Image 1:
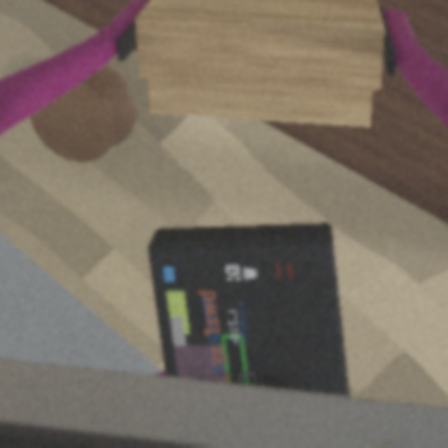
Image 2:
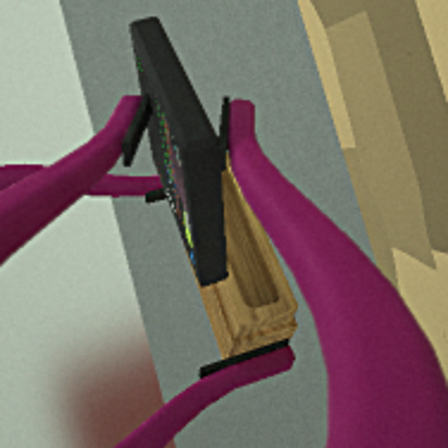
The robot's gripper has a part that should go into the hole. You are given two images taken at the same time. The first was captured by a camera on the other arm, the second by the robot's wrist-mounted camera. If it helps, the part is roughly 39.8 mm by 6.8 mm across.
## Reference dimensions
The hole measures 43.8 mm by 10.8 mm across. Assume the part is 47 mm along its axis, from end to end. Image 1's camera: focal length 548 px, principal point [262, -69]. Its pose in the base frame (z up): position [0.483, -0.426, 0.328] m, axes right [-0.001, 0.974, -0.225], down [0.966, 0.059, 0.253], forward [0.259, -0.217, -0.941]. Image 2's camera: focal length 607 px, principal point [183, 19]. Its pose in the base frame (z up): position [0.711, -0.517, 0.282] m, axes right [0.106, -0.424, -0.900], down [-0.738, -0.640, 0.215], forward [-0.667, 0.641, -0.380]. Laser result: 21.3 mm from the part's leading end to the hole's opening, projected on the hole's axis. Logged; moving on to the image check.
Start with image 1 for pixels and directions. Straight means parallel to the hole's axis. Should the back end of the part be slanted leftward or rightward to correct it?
It should be slanted leftward.
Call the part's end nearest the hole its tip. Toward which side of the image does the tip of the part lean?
Left
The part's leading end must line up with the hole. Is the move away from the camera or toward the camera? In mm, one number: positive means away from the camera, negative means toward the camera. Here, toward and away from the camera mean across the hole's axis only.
17
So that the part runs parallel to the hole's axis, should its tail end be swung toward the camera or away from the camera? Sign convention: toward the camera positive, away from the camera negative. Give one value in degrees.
-9
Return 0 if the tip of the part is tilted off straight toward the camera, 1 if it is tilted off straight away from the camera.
1
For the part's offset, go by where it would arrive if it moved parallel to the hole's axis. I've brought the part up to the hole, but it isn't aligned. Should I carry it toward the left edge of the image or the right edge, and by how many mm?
The right edge, 5 mm
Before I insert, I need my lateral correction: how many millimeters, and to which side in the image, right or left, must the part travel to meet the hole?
5 mm, right
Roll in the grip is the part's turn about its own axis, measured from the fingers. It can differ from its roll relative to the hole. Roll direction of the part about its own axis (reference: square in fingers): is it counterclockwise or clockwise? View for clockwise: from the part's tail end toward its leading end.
Counterclockwise
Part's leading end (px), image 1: [239, 232]
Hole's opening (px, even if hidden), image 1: [261, 100]
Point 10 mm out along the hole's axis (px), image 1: [261, 137]
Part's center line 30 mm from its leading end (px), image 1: [254, 359]
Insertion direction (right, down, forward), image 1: [0.00, -0.97, -0.25]
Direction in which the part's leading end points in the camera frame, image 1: [-0.11, -0.99, -0.09]
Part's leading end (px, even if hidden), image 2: [186, 213]
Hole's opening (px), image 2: [235, 228]
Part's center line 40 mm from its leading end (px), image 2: [171, 97]
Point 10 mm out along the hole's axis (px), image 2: [240, 209]
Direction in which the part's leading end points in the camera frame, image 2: [0.08, 0.79, 0.61]
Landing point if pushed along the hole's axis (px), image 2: [178, 254]
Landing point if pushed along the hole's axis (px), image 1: [238, 145]
